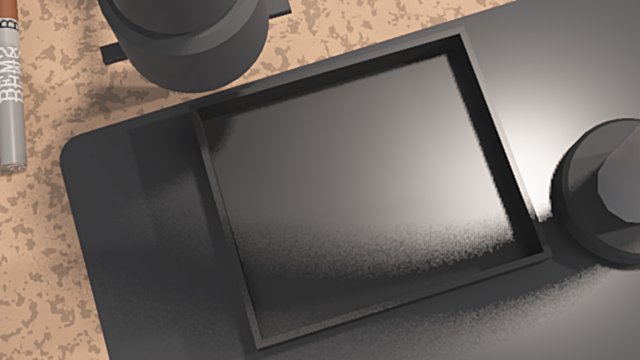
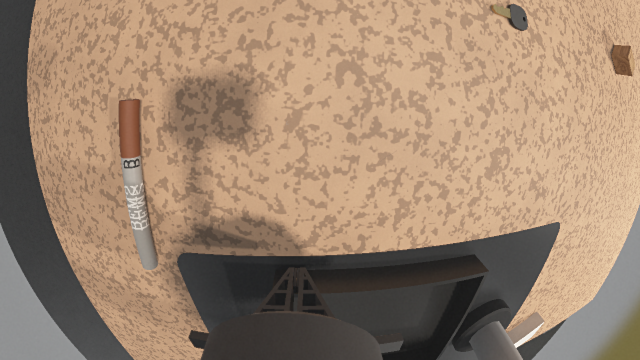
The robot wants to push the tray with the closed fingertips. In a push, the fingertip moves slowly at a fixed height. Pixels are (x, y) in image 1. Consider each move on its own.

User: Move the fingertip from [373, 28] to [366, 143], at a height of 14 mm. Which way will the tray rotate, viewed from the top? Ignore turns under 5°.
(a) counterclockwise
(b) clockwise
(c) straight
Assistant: c

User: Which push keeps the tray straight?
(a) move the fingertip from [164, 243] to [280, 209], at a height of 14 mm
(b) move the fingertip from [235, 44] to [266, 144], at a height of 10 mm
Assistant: (a)

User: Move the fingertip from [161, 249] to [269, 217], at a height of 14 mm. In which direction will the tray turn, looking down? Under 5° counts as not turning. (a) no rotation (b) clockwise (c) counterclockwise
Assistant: a

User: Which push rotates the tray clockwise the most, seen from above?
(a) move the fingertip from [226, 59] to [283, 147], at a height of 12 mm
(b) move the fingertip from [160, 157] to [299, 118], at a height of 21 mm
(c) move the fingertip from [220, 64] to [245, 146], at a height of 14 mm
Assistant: (b)

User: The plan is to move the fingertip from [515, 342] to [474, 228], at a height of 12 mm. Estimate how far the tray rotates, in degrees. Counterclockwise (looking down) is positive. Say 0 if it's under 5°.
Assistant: 11

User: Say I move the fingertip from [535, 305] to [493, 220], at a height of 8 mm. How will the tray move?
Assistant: It slides, and turns counterclockwise by about 10° (seen from above).

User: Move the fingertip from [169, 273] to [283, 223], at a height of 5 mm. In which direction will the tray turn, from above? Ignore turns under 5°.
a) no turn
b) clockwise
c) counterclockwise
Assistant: a

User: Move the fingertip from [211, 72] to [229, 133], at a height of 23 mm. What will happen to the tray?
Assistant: It slides, and turns counterclockwise by about 10° (seen from above).
